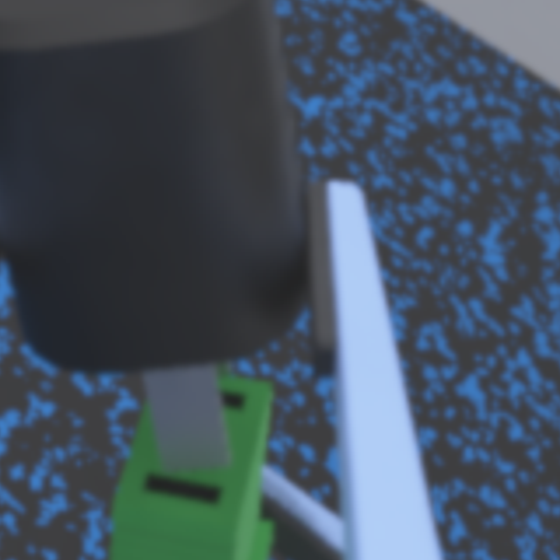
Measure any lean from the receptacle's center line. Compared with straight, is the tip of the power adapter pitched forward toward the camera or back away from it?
The tip is pitched forward toward the camera.

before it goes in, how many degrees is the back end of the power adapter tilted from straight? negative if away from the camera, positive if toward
-2°

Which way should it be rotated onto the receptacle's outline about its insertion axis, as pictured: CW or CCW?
CW

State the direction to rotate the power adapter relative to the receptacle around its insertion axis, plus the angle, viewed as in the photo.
clockwise, 10°

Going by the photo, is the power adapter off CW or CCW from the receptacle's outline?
It's off 10° CCW.

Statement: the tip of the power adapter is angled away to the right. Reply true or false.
true

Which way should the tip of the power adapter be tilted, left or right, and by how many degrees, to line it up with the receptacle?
Left, 12 degrees

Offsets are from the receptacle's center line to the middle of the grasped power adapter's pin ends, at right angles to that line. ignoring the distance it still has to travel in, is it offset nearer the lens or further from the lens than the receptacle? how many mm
further from the lens, 1.6 mm

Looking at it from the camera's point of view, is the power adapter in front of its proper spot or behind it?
behind
